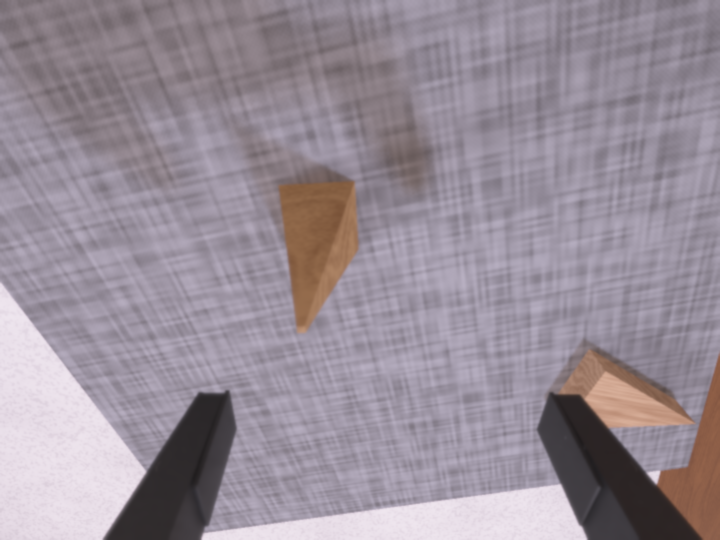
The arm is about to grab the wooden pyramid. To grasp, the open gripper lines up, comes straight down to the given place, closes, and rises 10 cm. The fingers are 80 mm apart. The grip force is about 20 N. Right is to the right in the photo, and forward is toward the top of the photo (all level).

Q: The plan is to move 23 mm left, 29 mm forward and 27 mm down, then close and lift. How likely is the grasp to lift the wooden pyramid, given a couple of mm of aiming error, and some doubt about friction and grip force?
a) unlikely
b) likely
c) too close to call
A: b

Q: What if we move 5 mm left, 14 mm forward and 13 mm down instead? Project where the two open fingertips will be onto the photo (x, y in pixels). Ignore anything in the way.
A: (219, 336) and (517, 338)

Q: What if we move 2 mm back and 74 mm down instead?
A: (278, 270) and (472, 272)

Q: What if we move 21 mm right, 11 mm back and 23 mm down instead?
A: (322, 375) and (571, 377)
